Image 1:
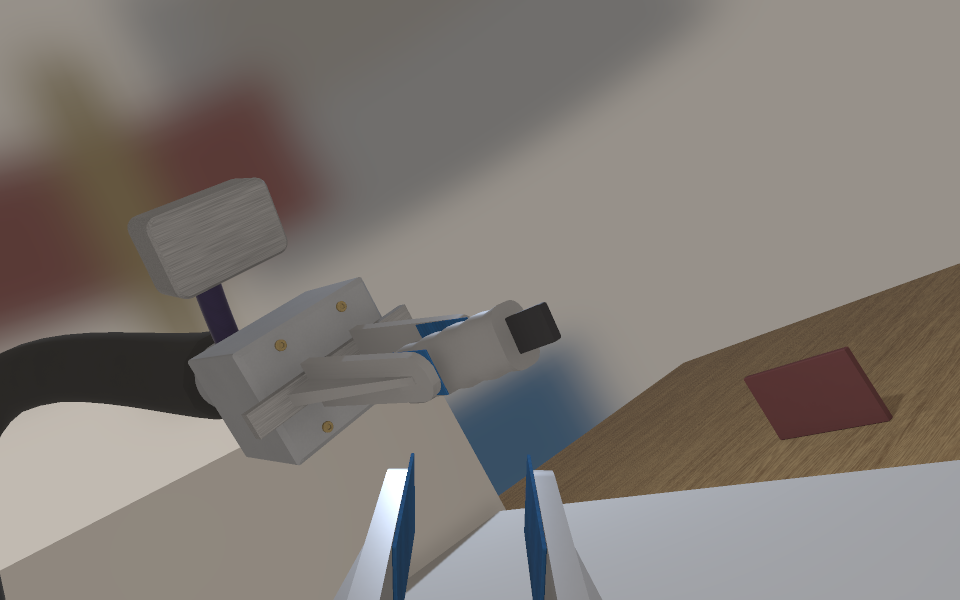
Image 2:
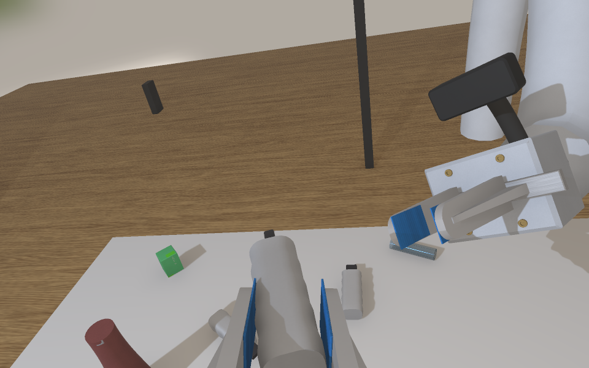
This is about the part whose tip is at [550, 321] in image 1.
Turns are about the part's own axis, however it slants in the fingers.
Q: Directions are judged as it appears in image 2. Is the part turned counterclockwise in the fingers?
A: Yes
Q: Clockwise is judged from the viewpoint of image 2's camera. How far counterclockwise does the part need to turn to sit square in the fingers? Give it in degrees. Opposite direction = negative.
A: -12
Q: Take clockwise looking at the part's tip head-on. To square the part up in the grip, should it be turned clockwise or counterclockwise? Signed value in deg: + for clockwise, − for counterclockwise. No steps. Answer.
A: -12
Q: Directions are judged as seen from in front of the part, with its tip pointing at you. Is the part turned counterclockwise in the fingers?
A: No
